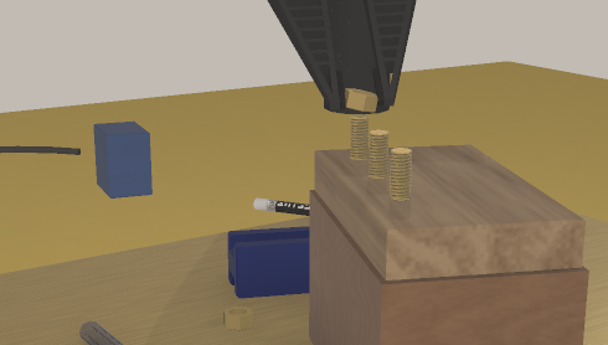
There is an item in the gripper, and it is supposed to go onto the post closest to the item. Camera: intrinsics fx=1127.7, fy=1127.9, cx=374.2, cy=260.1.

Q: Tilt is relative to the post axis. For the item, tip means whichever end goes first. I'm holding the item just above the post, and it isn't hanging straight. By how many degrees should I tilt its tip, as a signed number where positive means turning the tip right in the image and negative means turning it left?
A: 11°
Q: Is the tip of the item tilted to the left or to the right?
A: The tip is tilted to the left.
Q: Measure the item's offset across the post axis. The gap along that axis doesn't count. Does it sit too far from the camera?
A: Yes.
